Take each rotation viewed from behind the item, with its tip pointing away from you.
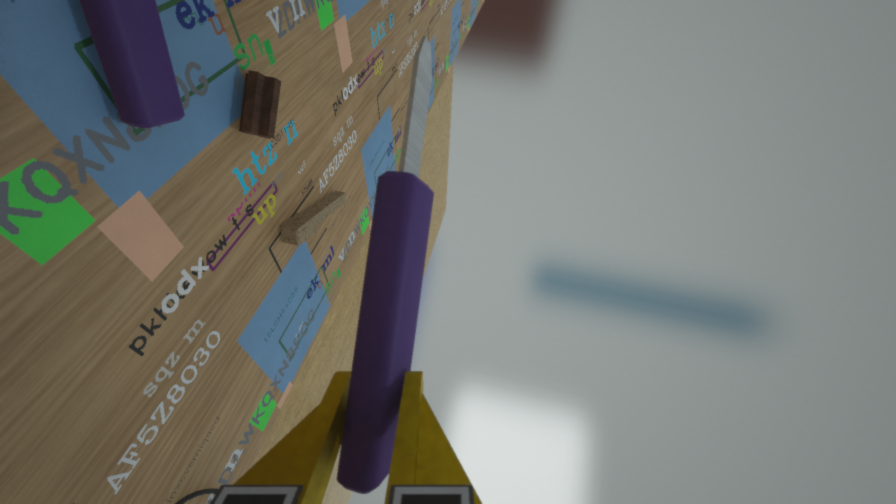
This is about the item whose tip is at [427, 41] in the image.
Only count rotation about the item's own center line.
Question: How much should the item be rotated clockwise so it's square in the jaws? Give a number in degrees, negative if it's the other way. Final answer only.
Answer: 14.8
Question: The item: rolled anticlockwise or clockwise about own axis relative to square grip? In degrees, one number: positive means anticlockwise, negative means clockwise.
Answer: 14.8
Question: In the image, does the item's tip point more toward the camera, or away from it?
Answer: Away
